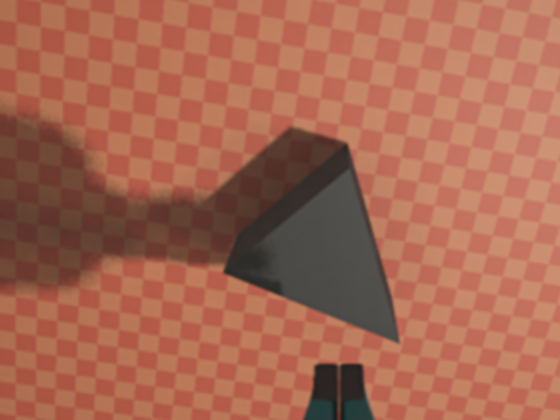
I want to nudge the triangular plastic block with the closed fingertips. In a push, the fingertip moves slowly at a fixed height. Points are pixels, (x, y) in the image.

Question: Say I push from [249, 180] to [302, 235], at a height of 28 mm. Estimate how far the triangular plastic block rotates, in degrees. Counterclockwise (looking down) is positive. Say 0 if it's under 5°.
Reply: 0
